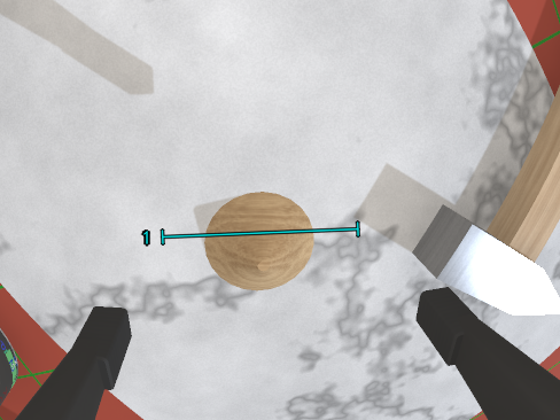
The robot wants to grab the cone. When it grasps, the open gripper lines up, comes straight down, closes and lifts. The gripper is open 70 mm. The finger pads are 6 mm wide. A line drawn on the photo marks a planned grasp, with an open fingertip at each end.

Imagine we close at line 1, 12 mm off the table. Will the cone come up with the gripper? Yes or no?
No
